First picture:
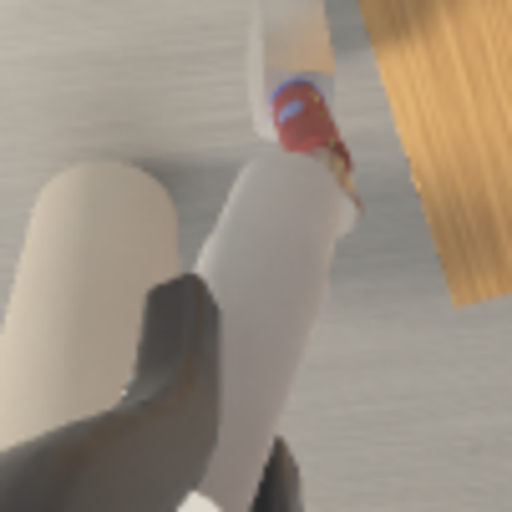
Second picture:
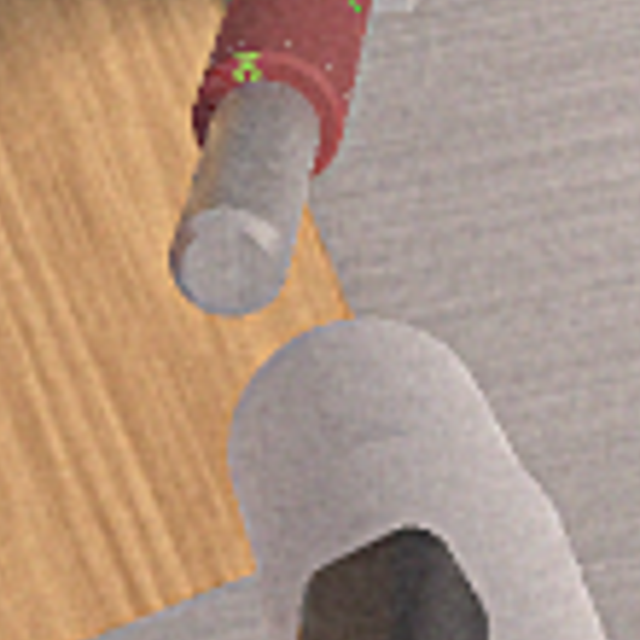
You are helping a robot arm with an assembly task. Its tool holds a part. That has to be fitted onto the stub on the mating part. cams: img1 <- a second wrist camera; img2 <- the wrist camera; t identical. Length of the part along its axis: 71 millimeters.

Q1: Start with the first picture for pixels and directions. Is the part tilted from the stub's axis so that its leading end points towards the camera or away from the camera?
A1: towards
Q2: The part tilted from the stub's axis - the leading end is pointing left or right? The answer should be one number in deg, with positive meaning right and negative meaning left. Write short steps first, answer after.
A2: Leading end at (288, 201)
30 mm back along its center line: (251, 308)
If it were straight, that would be at (310, 282)
The difference has a component of 64.7 px left
At about 8.2 px/mm, that's 64.7 / 8.2 = 7.9 mm
Its back end leans asin(7.9 / 30) = 15° that way, so its leading end points right
=> 15
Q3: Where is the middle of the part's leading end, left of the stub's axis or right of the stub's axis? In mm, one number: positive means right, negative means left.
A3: -6.5
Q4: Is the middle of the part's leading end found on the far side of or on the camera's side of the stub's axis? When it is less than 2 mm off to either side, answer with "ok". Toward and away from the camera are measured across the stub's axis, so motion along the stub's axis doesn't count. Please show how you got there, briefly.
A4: The first picture: leading end at (288, 201), stub at (338, 213)
The second picture: leading end at (357, 442), stub at (226, 269)
Let g be the gap along the axis, d the offset away from the first picture's camera, and s the offset to the right in the first picture
s ≈ -6.5 mm
In the first picture it looks -4.2 mm out along the axis: 0.35 g + 0.93 d + 0.04 s = -4.2
In the second picture it looks 8.0 mm out along the axis: 0.45 g - 0.7 d + 0.55 s = 8.0
Solving: g = 12.1 mm, d = -8.8 mm
=> camera's side
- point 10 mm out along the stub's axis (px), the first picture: (346, 236)
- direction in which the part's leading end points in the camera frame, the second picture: [-0.19, -0.16, 0.97]
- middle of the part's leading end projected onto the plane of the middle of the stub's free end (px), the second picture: (372, 350)
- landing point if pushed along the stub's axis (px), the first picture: (280, 175)
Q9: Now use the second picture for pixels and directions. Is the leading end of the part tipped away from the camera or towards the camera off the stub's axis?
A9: away
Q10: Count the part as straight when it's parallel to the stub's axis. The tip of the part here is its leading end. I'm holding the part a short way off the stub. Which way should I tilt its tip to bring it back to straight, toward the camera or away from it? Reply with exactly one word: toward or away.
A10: toward
